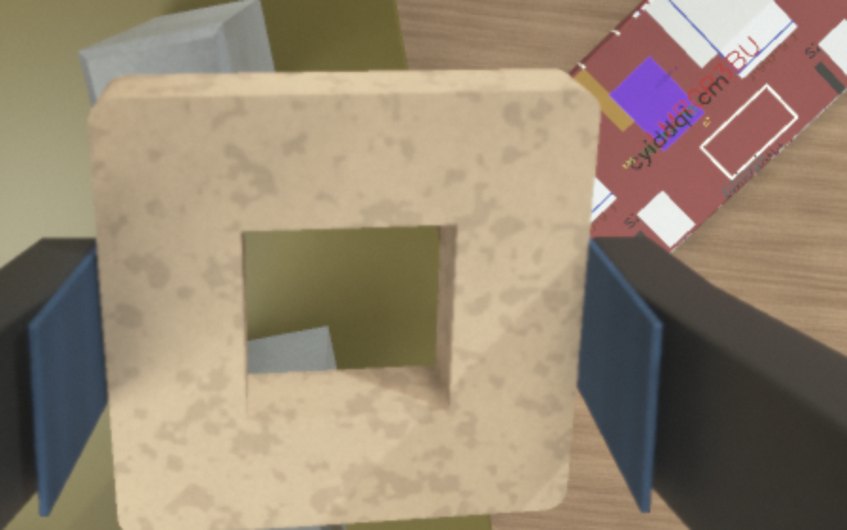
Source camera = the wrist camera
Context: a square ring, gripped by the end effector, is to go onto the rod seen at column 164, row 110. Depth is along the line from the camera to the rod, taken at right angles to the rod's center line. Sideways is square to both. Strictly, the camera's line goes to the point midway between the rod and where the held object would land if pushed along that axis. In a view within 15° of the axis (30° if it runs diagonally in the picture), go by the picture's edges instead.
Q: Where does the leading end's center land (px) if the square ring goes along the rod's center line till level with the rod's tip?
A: [343, 251]
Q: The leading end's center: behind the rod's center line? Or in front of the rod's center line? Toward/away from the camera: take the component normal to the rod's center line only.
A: Behind
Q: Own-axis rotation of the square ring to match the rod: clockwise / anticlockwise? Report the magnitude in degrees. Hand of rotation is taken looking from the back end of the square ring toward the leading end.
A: 11 degrees anticlockwise
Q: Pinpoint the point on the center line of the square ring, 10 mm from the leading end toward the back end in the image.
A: [349, 322]
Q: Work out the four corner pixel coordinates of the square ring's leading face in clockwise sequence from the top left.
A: [101, 74], [574, 67], [543, 459], [130, 484]
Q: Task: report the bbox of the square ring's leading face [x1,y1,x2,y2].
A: [101, 67, 574, 484]
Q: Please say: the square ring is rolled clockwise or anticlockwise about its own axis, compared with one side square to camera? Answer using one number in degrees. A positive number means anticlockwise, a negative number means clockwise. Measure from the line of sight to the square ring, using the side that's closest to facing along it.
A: -9
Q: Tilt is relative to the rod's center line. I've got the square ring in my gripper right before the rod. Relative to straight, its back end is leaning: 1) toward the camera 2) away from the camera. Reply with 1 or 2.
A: 2
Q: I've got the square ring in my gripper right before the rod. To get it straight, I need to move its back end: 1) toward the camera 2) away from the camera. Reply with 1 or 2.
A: 1
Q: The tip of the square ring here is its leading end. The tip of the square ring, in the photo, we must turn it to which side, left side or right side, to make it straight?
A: right
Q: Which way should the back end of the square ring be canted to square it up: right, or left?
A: It should be canted left.
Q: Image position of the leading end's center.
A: [343, 285]
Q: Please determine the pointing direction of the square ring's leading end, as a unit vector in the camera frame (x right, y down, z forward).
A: [-0.10, -0.28, 0.95]
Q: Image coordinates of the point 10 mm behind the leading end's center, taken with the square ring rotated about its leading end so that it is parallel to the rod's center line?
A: [342, 314]
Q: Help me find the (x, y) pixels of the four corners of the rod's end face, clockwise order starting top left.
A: [87, 60], [212, 36], [239, 159], [116, 182]
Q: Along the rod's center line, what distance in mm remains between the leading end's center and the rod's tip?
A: 13 mm
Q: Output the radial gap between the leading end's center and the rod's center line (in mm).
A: 35
